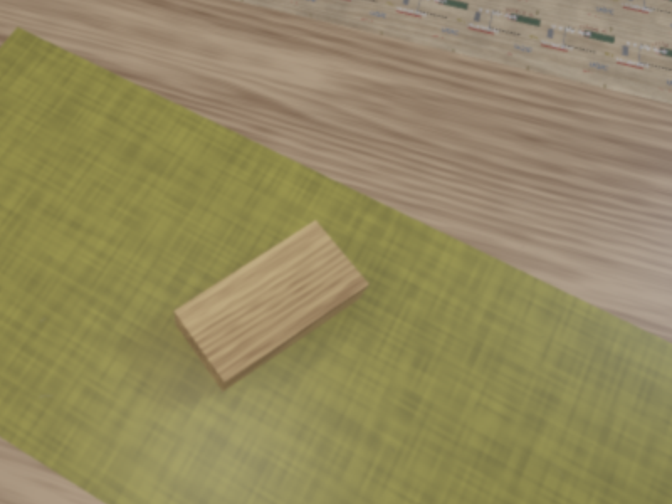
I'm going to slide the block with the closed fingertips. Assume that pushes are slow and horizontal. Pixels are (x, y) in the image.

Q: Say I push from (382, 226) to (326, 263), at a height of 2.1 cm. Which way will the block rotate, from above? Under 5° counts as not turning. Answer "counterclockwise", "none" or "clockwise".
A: none
